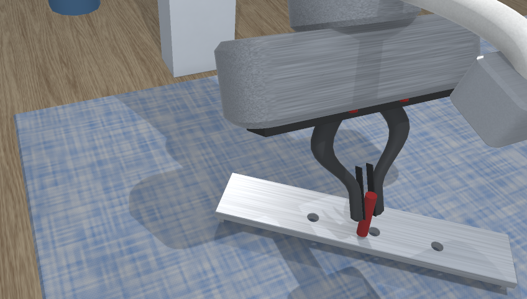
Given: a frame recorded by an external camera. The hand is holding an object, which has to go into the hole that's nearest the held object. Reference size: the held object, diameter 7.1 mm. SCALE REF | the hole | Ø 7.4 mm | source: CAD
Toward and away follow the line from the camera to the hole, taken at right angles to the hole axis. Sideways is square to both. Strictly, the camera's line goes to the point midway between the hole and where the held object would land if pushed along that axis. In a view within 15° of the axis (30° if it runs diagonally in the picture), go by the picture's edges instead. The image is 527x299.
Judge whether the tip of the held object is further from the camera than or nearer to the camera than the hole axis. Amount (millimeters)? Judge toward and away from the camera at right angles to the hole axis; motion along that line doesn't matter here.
Nearer, 7.2 mm
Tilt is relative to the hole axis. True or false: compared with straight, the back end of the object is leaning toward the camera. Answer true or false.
false
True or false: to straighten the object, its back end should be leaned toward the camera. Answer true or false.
true
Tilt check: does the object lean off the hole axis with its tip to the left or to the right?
Right
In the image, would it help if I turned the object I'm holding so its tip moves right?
No
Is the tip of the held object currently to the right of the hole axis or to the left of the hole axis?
Left
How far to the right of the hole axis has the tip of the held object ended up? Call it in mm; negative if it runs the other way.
-6.7
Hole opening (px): (374, 231)
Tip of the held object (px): (362, 233)
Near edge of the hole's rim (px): (372, 235)
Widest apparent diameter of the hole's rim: 12 px
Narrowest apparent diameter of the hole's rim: 8 px
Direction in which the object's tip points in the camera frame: [-0.07, 0.84, 0.55]
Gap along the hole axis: 2.6 mm
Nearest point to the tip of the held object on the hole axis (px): (375, 228)
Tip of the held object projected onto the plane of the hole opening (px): (361, 235)
